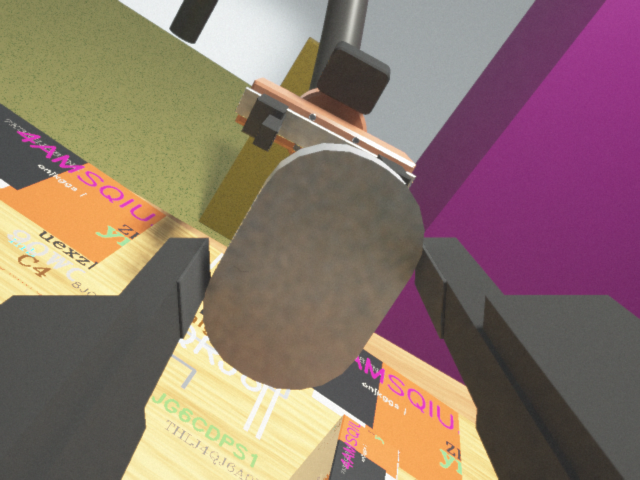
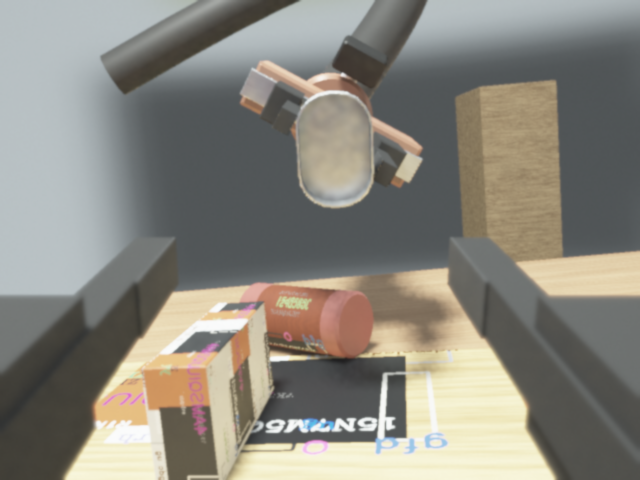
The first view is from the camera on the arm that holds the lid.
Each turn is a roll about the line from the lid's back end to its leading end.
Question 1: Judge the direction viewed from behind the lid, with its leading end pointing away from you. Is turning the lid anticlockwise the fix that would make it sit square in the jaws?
yes
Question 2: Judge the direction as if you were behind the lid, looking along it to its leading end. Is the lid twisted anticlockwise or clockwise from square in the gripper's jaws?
clockwise
